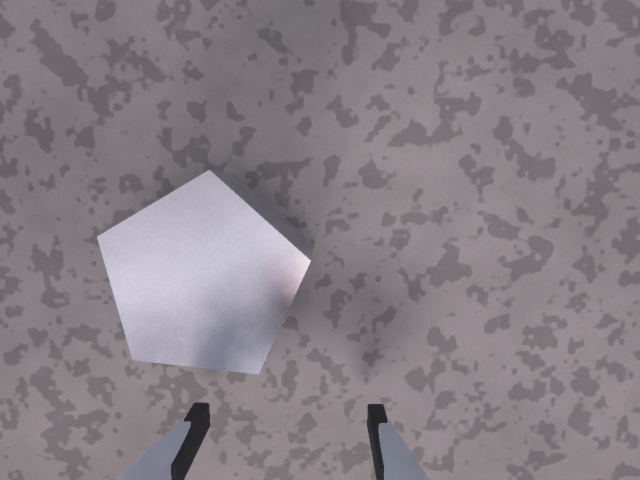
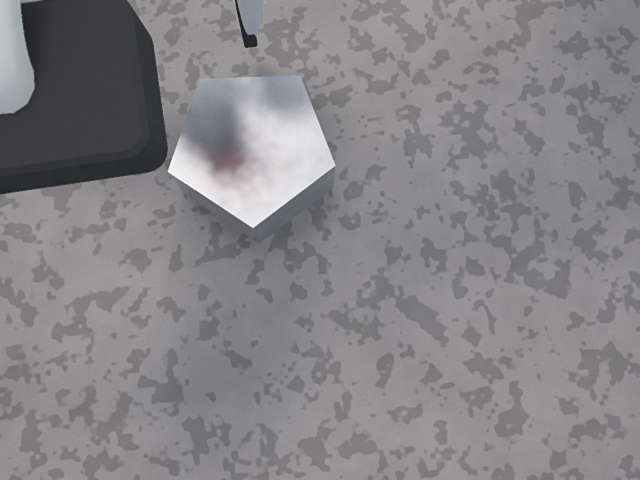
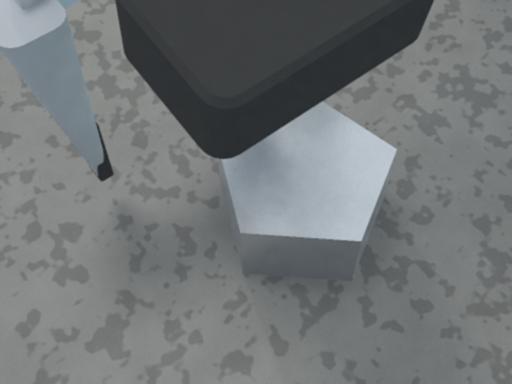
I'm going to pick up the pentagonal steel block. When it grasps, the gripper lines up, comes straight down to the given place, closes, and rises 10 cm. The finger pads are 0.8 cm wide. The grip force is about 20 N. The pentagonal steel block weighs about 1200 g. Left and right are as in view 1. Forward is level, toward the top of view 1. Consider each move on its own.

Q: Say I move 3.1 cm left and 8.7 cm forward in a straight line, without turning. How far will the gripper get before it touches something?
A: About 2.4 cm

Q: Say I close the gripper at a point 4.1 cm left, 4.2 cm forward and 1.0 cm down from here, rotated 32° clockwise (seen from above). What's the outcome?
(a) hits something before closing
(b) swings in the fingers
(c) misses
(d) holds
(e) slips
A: a

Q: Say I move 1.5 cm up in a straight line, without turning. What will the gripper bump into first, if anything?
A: Nothing

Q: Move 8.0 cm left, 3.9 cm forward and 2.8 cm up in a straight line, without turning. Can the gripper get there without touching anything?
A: Yes
